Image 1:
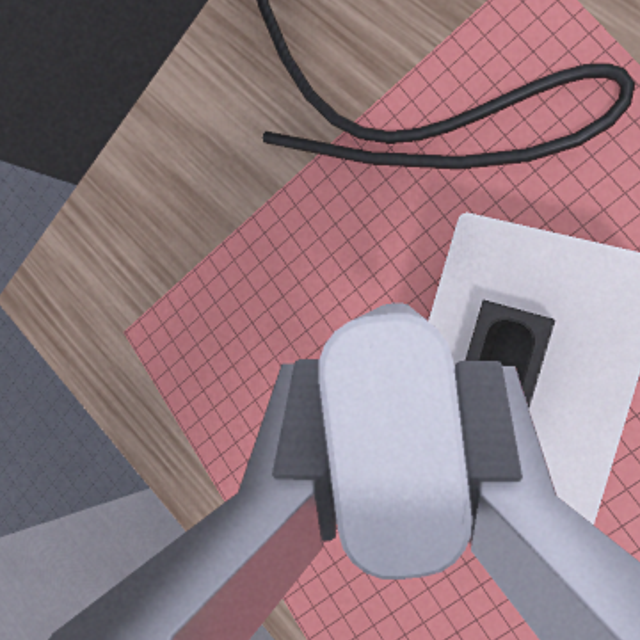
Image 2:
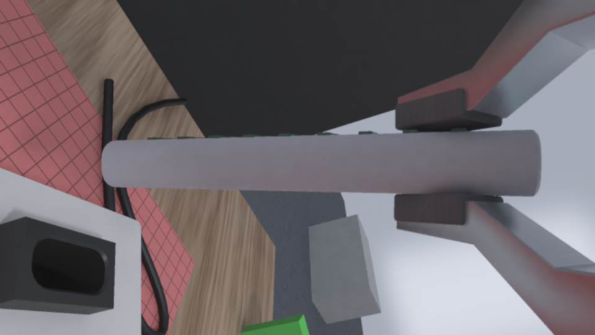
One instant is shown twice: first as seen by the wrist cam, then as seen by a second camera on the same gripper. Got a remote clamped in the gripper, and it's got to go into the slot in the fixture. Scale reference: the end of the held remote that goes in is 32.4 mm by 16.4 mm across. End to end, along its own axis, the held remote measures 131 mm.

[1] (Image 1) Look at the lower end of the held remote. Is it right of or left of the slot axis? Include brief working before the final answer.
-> Tip at (397, 350), slot at (501, 364)
Gap along the axis ≈ 28.4 mm
Pushed straight in, it lands at (418, 350)
Its miss has a component of 82.5 px left
Scale that way ≈ 2.61 px/mm
Offset = 82.5 / 2.61 = 31.6 mm
Answer: Left
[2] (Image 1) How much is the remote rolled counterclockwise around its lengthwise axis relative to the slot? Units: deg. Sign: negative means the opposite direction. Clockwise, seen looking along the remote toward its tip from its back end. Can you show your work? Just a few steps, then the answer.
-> Across its tip, its midline runs from (376, 353) to (419, 347)
Matched to the slot, that would run from (376, 344) to (418, 356)
So it's rolled about 23° counterclockwise
Answer: 23
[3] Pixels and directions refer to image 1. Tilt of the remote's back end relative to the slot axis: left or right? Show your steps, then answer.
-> Tip at (397, 350)
50 mm back along its center line: (397, 368)
If it were straight, that would be at (342, 351)
The difference has a component of 52.2 px right
At about 3.65 px/mm, that's 52.2 / 3.65 = 14.3 mm
Its back end leans asin(14.3 / 50) = 17° that way, so its tip points left
Answer: Right
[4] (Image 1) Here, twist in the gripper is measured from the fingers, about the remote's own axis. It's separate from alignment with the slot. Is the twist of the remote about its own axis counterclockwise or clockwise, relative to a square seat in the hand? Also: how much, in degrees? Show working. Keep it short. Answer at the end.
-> Across its tip, its midline runs from (376, 353) to (419, 347)
Square in the fingers, that would run from (375, 350) to (419, 350)
So it's rolled about 7° counterclockwise
Answer: Counterclockwise, 7°
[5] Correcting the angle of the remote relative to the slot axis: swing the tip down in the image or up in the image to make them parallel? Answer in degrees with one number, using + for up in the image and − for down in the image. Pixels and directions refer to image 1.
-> -5
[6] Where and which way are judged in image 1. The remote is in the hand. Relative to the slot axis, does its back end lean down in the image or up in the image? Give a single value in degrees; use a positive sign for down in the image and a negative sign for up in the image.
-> 5
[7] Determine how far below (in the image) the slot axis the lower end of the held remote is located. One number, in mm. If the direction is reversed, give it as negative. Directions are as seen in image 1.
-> -5.3
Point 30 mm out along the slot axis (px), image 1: (490, 367)
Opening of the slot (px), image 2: (74, 266)
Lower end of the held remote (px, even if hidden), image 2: (133, 163)
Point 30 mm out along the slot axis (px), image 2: (144, 247)
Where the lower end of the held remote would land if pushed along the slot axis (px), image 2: (72, 183)
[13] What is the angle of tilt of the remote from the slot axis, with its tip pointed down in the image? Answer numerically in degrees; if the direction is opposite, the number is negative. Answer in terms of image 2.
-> -15
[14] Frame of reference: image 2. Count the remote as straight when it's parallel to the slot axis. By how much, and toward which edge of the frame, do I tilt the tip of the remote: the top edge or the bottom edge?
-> 15° toward the bottom edge
